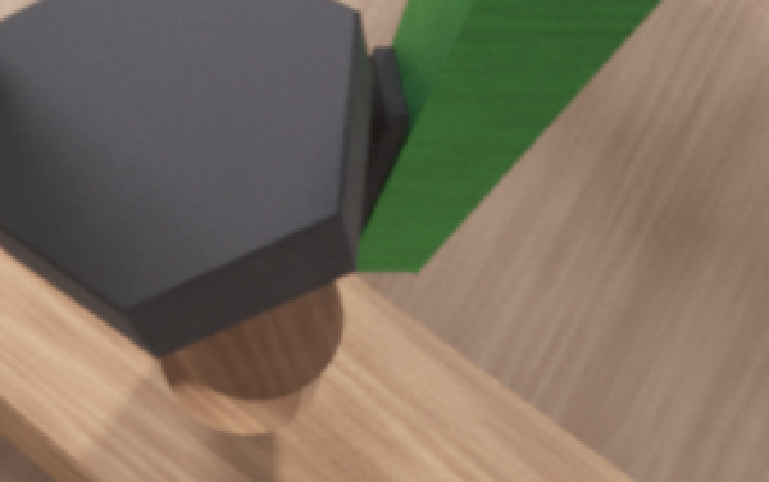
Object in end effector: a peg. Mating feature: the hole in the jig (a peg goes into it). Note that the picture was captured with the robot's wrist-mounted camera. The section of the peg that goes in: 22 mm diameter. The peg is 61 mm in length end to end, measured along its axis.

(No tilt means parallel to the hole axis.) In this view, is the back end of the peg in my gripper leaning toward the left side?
Yes

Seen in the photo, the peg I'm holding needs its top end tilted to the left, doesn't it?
No

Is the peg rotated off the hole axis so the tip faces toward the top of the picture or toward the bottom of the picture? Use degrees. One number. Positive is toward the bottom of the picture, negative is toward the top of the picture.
+1.7

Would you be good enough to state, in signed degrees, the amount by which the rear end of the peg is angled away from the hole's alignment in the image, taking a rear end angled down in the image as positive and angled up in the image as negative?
-1.7°

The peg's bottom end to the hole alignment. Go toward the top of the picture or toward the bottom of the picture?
down

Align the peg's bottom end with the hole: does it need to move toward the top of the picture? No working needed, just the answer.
no

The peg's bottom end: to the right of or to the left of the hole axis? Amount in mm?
0.4 mm right
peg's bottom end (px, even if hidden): [258, 323]
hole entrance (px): [240, 354]
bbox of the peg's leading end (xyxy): [189, 259, 329, 390]
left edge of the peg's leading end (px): [189, 332]
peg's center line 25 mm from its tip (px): [224, 253]
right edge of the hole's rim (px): [321, 353]
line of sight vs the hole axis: 20.3°
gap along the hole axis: 11.0 mm
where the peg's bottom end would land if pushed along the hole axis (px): [242, 348]
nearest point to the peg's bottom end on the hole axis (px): [256, 330]
